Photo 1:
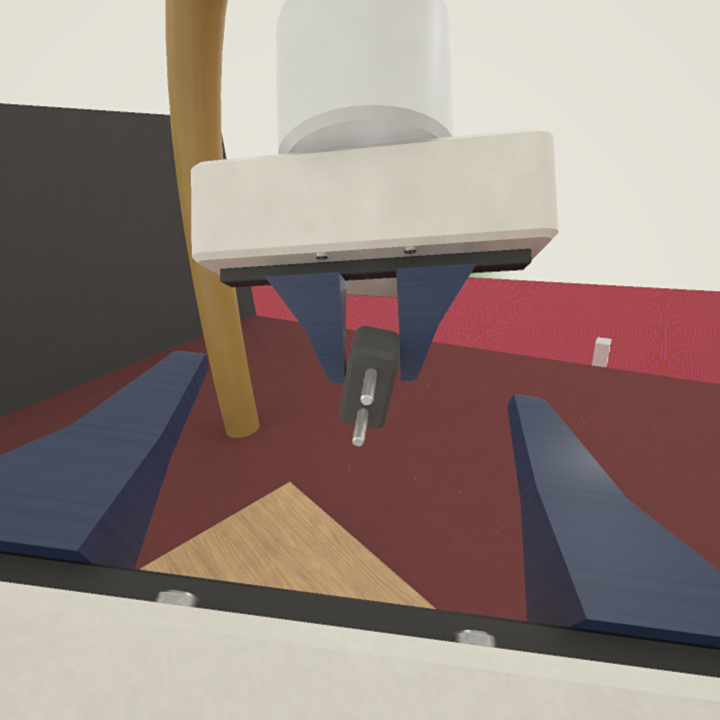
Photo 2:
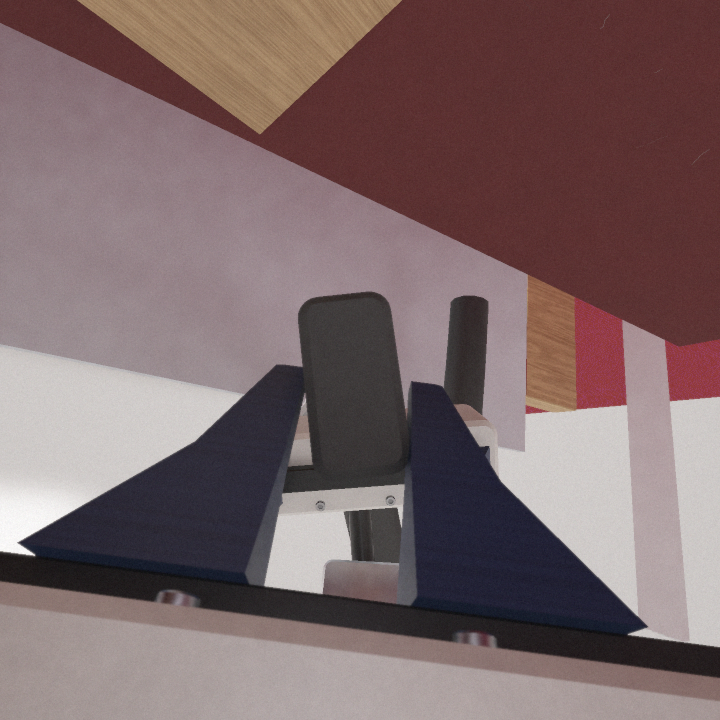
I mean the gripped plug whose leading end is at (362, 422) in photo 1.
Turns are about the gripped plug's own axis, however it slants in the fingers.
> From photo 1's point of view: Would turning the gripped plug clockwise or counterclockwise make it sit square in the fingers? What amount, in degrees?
Counterclockwise, 14.4°

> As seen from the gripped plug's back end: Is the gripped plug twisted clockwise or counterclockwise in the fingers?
Counterclockwise

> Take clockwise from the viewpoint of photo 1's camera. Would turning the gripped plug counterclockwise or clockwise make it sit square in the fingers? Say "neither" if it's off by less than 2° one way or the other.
Counterclockwise
